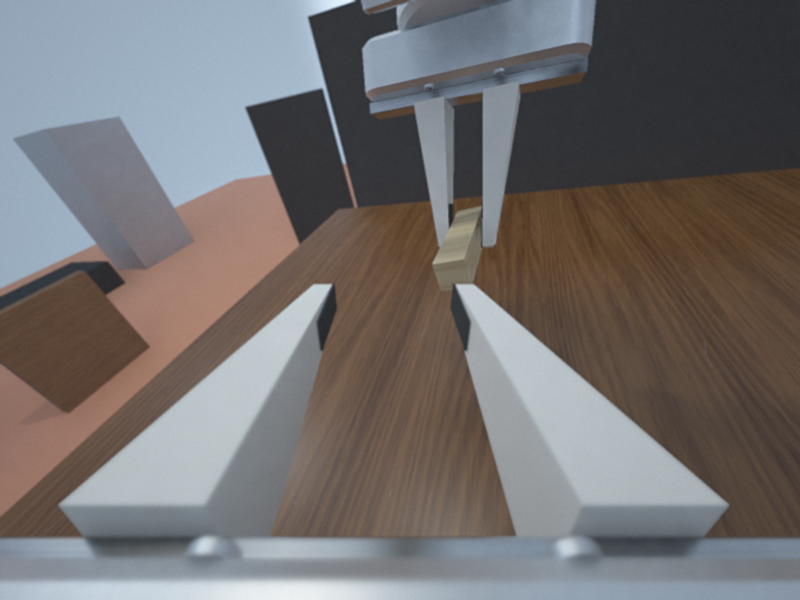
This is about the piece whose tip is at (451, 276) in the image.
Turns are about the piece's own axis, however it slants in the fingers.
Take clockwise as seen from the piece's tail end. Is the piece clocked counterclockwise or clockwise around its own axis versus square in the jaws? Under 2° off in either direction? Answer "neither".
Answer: clockwise
